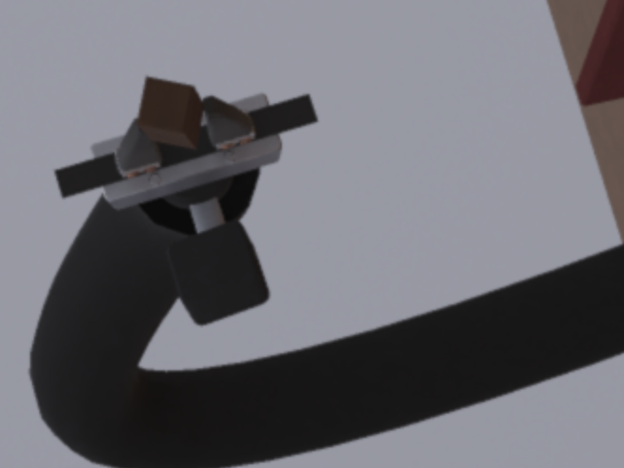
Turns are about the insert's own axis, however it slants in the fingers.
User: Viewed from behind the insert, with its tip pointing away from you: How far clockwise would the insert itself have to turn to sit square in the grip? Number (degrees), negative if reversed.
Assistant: 28.5

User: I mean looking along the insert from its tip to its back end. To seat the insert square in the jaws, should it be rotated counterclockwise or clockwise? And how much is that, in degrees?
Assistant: counterclockwise, 28.5°

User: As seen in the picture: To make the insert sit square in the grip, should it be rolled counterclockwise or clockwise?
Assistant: counterclockwise

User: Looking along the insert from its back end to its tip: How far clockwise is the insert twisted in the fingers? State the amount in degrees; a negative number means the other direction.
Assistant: -28.5

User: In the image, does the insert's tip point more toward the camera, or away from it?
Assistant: toward
